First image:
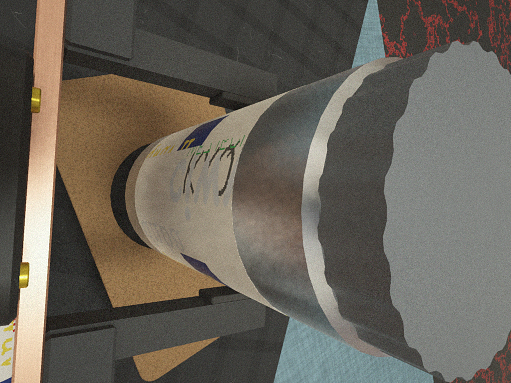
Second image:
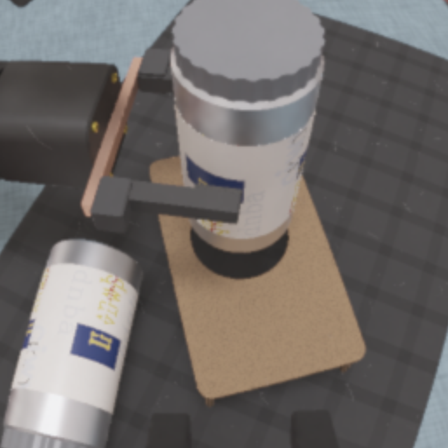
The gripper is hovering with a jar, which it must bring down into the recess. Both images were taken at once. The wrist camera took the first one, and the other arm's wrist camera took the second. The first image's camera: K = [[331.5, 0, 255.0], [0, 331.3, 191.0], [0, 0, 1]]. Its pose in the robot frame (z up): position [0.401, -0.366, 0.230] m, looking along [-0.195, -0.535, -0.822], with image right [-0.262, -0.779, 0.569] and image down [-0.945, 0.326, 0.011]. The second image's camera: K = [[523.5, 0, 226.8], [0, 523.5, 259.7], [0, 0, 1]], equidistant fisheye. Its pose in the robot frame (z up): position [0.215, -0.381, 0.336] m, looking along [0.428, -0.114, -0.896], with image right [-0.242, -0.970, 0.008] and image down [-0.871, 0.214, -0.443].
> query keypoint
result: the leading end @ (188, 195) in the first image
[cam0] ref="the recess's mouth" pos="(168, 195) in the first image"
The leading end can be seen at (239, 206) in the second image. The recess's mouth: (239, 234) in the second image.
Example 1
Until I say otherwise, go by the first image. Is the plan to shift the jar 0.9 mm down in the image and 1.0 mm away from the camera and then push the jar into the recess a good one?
Yes. It's already straight, so go ahead.
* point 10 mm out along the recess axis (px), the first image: (174, 196)
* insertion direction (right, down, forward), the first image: [-0.57, -0.01, 0.82]
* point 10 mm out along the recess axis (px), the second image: (240, 226)
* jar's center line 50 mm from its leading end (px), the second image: (242, 155)
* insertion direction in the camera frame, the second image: [-0.01, 0.44, 0.90]
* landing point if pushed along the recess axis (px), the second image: (238, 232)
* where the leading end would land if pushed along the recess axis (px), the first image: (166, 194)
